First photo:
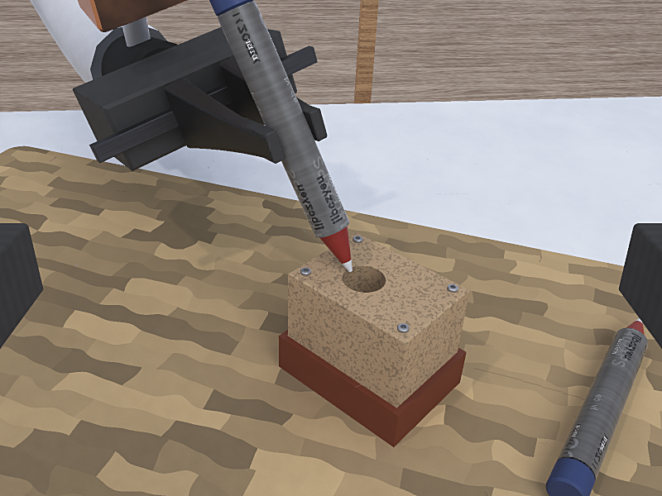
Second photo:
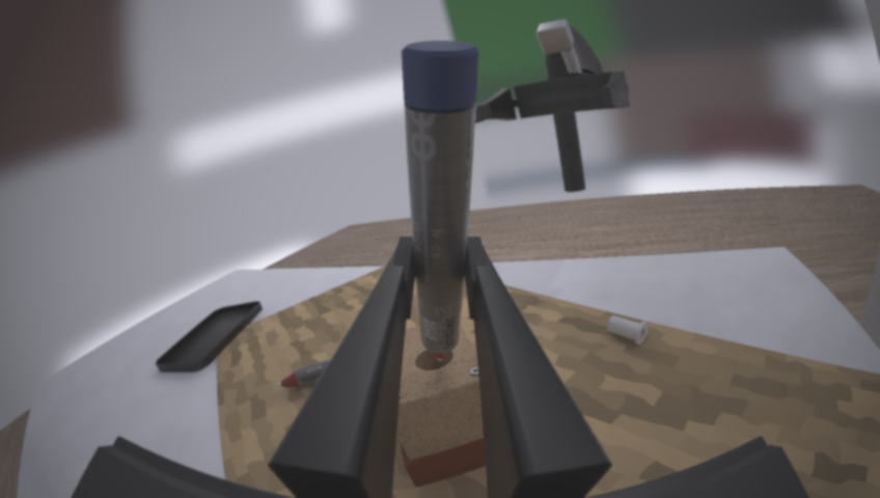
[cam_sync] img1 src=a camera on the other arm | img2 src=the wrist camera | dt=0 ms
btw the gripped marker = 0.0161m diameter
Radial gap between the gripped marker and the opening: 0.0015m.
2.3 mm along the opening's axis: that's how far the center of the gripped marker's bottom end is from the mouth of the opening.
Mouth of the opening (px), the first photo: (364, 278)
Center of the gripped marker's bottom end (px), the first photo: (350, 271)
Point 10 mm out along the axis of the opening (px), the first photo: (365, 260)
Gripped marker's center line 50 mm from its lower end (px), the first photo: (305, 167)
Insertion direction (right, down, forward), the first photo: [-0.04, 0.82, 0.57]
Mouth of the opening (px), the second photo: (434, 358)
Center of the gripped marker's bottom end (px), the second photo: (439, 359)
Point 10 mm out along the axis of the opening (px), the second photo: (429, 341)
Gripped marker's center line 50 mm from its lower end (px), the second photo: (439, 293)
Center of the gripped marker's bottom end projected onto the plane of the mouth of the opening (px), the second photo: (441, 363)
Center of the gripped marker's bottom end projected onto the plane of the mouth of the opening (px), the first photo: (350, 275)
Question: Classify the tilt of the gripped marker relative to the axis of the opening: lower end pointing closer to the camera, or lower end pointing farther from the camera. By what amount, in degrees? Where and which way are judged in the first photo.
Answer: Closer, 14.2 degrees
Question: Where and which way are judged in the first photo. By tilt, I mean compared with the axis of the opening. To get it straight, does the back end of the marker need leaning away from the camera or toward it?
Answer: Toward the camera
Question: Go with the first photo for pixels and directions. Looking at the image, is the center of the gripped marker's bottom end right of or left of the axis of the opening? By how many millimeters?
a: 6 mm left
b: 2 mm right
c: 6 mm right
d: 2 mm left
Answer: a
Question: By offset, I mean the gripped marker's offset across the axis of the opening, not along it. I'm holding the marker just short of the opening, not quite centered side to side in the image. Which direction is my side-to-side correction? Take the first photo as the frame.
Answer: Rightward.
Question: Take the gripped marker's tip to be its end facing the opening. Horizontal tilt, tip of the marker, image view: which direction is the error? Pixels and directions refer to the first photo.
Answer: Right
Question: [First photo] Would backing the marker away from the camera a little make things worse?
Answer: Yes
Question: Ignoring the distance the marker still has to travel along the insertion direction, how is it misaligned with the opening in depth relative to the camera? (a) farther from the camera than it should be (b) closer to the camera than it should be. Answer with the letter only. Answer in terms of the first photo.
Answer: a
